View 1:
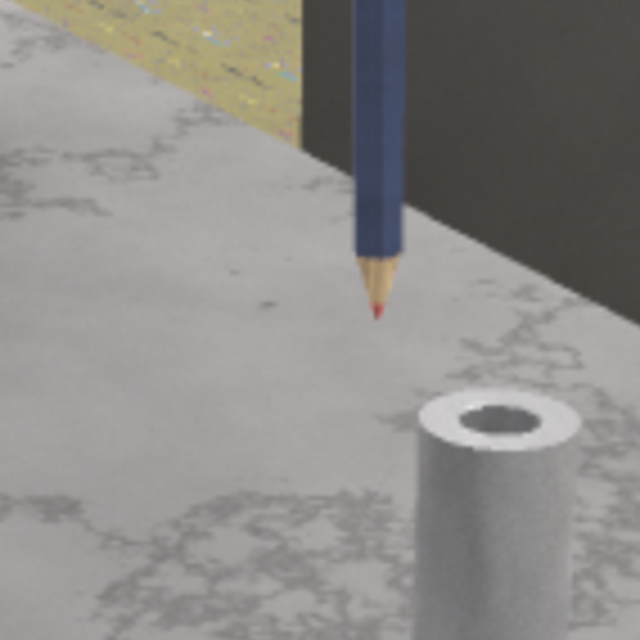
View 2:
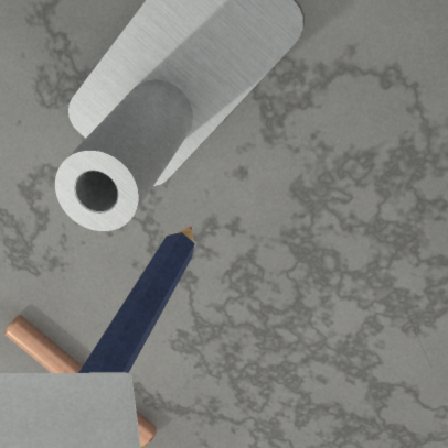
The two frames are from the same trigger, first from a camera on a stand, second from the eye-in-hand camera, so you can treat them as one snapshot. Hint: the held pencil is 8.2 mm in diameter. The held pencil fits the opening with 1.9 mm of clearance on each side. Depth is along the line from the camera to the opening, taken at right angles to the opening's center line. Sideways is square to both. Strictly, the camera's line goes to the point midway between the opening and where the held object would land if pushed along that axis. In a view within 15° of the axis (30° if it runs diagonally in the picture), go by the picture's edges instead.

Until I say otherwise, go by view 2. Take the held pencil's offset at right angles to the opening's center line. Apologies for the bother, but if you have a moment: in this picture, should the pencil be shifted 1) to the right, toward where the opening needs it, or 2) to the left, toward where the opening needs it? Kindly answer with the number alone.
2

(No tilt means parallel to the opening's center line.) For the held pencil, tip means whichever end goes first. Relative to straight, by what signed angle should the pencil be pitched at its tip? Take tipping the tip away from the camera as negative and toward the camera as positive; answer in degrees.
+1.8°

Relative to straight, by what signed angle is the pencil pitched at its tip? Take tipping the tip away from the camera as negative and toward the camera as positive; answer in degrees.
-1.8°

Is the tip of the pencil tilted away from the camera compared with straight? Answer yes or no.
yes

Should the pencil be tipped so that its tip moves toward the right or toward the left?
Its tip should move toward the left.

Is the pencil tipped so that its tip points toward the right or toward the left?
Its tip points toward the right.

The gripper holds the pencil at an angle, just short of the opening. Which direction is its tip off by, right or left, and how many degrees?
Right, 1.6 degrees
